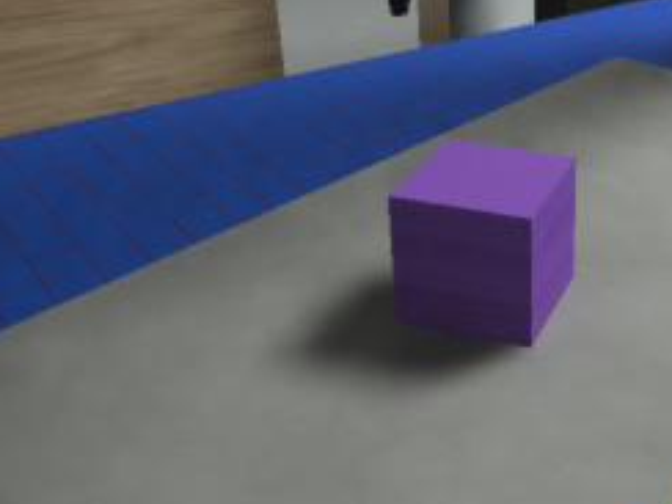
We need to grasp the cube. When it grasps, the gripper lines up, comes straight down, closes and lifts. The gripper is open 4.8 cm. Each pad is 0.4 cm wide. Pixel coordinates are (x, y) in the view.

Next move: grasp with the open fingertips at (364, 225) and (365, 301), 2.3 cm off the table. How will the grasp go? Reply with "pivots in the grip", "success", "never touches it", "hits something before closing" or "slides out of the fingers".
never touches it
